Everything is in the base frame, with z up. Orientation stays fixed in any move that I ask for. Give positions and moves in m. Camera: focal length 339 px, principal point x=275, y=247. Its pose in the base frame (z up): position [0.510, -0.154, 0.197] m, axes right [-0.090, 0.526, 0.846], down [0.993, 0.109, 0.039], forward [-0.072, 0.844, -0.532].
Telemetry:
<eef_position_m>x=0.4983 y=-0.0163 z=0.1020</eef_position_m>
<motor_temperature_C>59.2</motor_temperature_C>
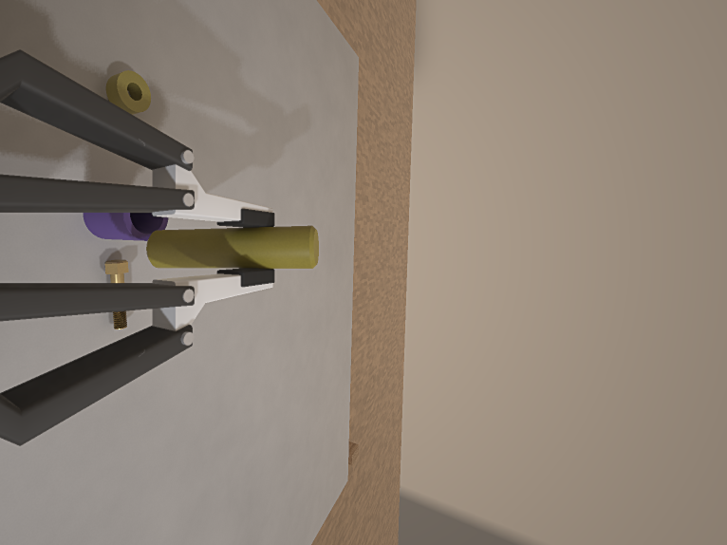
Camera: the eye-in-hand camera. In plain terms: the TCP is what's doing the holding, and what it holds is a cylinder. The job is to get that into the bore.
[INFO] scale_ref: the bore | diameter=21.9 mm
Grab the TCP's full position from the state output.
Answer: x=0.4983 y=-0.0163 z=0.1020
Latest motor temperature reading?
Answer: 59.2 C
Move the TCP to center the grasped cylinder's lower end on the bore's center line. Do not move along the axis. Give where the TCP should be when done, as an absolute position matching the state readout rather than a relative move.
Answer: x=0.4794 y=-0.0171 z=0.1020
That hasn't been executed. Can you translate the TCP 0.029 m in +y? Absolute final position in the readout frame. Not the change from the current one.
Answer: x=0.4983 y=0.0127 z=0.1020
